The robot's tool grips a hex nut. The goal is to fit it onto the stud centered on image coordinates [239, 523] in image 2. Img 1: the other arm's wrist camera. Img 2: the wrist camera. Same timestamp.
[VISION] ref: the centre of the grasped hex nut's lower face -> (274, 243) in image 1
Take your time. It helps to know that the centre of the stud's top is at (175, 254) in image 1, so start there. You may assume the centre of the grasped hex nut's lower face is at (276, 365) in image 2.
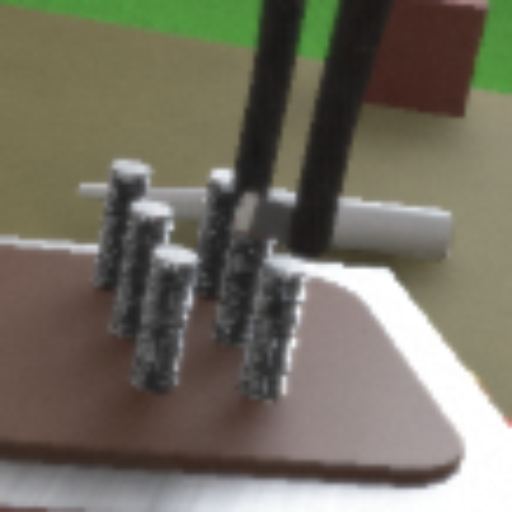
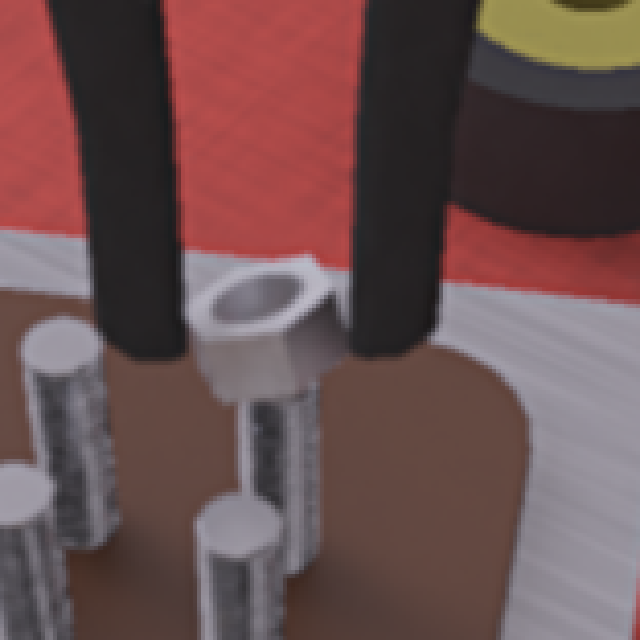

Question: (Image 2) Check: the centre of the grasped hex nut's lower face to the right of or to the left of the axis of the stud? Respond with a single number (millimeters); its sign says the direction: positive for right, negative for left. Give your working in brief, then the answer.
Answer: Bottom at (276, 365), stud at (239, 523)
Gap along the axis ≈ 2.7 mm
Pushed straight on, it lands at (276, 394)
Its miss has a component of 38.2 px right
Scale that way ≈ 14.39 px/mm
Offset = 38.2 / 14.39 = 2.7 mm
Final answer: 2.7

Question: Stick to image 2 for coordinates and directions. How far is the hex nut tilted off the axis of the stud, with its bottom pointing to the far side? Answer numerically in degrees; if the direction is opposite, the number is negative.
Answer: -15

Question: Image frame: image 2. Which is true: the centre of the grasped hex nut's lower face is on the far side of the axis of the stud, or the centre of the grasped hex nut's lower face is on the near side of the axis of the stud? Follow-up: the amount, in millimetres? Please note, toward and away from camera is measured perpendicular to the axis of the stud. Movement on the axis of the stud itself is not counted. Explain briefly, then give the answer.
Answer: Image 2: bottom at (276, 365), stud at (239, 523)
Image 1: bottom at (274, 243), stud at (175, 254)
Let g be the gap along the axis, d the offset away from image 2's camera, and s the offset to the right in image 2
s ≈ 2.7 mm
In image 2 it looks 10.7 mm out along the axis: 0.68 g + 0.73 d - 0.01 s = 10.7
In image 1 it looks 12.0 mm across the axis (right is positive): 0.89 d + 0.45 s = 12.0
Solving: g = 2.8 mm, d = 12.1 mm
Final answer: Far side, 12.1 mm

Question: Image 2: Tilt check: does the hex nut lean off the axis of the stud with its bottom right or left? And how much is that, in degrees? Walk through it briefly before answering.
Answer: Bottom at (276, 365)
10 mm back along its center line: (238, 230)
If it were straight, that would be at (275, 247)
The difference has a component of 37.3 px left
At about 15.15 px/mm, that's 37.3 / 15.15 = 2.5 mm
Its tail end leans asin(2.5 / 10) = 14° that way, so its bottom points right
Final answer: Right, 14°
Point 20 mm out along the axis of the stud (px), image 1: (203, 103)
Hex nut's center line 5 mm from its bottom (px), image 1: (286, 205)
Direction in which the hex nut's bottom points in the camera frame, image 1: [-0.29, 0.96, 0.02]
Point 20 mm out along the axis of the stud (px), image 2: (233, 288)
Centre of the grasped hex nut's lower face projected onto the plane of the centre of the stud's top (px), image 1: (270, 262)
